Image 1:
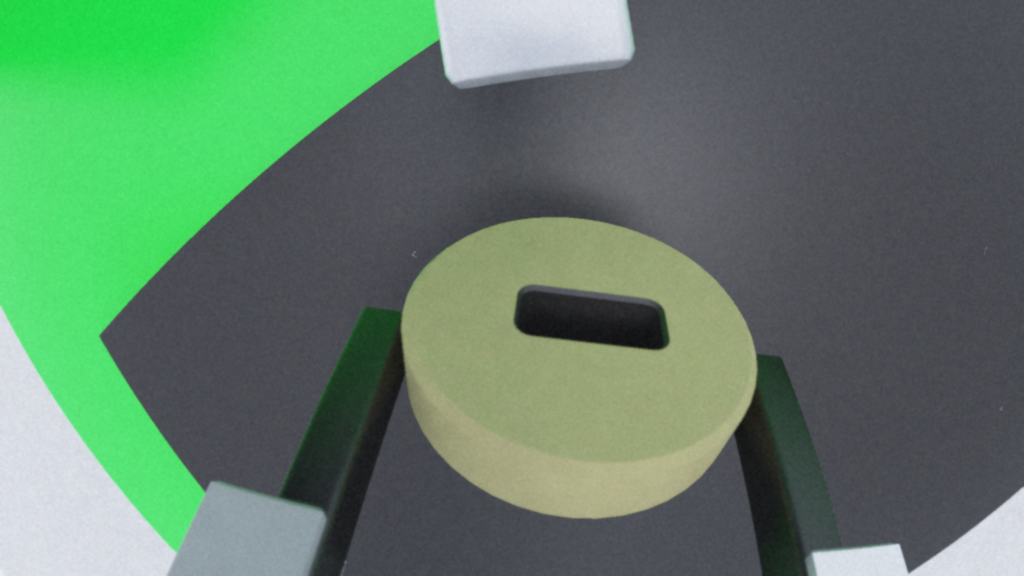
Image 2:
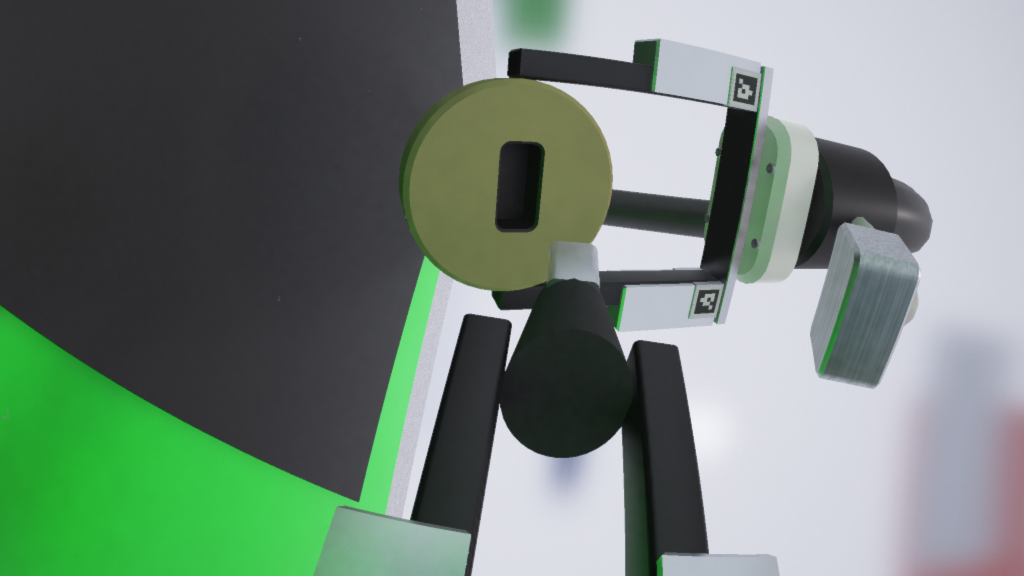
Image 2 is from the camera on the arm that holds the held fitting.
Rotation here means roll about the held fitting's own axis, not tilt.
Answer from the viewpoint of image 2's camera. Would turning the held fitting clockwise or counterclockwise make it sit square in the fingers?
clockwise

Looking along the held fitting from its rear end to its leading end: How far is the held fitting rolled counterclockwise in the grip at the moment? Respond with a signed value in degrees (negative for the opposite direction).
5
